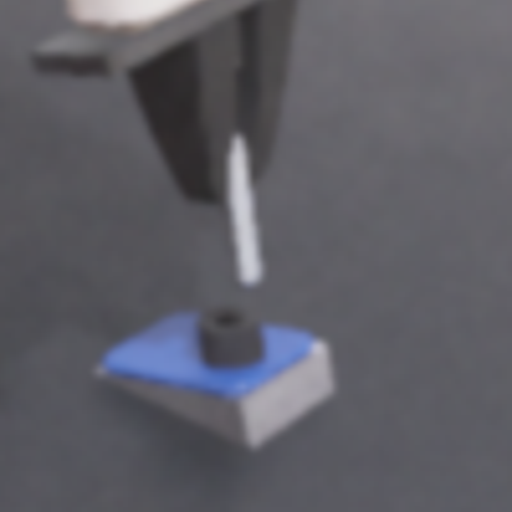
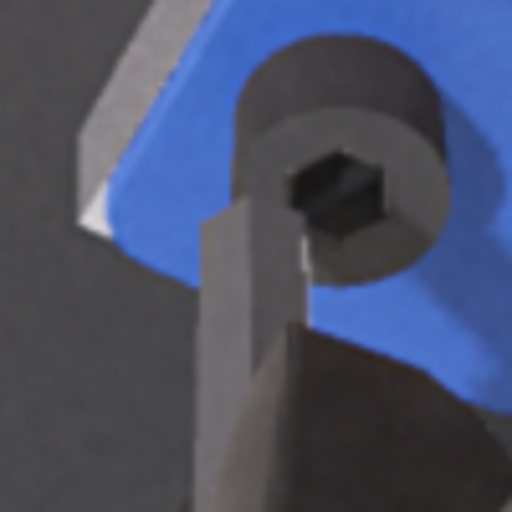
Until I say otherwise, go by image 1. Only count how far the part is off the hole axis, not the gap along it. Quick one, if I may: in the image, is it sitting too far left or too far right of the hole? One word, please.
right
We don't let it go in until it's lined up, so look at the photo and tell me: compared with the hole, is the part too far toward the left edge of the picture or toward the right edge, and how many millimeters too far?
Toward the right edge, 6 mm
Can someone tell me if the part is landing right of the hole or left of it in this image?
It's landing right of it.
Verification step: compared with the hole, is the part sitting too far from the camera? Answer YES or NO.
NO
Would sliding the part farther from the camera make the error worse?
No
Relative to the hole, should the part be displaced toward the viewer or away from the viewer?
Away from the viewer
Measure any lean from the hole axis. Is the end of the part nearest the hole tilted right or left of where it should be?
right
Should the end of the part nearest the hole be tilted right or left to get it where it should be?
left
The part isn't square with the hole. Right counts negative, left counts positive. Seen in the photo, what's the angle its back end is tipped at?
2°
